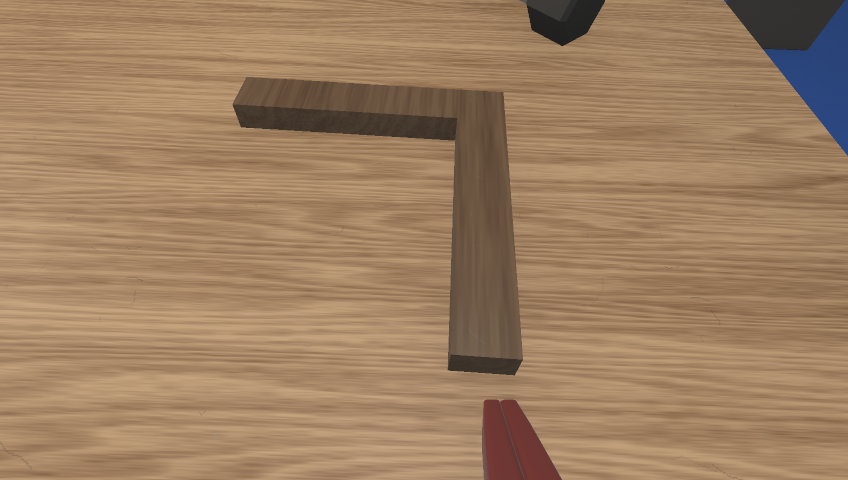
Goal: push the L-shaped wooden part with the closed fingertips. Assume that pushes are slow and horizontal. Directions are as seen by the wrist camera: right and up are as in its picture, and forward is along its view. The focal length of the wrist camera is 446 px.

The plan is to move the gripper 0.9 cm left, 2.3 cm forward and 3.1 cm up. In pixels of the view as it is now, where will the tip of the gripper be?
(466, 312)

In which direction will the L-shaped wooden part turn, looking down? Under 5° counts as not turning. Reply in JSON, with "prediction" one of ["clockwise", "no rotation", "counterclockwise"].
{"prediction": "no rotation"}

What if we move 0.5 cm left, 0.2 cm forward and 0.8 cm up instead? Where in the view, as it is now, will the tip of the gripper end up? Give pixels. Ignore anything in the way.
(483, 387)

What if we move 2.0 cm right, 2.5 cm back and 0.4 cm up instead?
(580, 434)
